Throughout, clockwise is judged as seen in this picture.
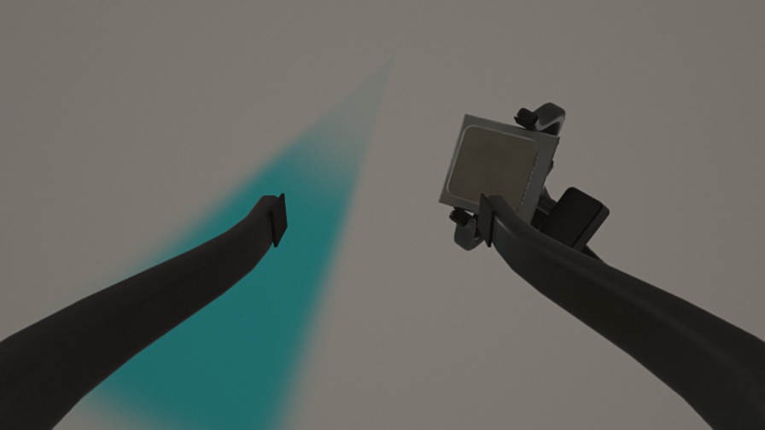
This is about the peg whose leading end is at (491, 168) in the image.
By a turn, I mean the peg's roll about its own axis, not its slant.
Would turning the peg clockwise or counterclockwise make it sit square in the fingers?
clockwise
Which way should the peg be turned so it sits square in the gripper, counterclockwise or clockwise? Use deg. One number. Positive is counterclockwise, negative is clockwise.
-16
